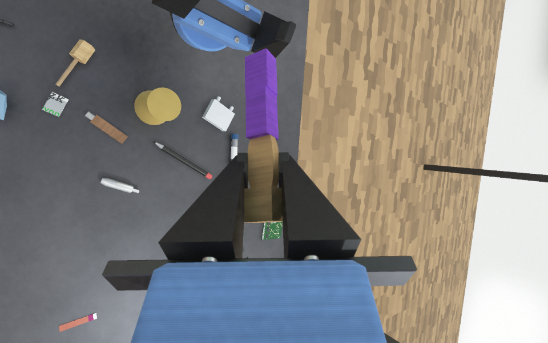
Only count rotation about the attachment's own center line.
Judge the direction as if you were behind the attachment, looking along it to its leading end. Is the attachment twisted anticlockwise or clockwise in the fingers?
Anticlockwise
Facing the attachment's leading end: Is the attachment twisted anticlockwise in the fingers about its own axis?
No
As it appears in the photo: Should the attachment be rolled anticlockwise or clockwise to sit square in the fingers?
Clockwise
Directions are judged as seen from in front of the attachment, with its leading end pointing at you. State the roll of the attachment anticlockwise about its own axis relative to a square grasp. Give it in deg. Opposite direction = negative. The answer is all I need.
-30.3
